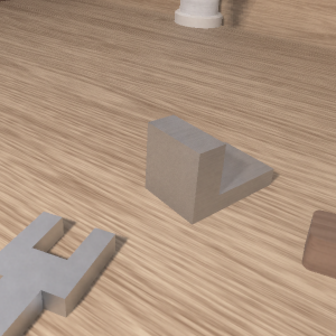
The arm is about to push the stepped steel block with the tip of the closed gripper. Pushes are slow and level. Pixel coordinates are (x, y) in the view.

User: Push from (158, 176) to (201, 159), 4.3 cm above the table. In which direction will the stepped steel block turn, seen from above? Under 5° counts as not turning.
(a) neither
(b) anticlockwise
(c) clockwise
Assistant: b
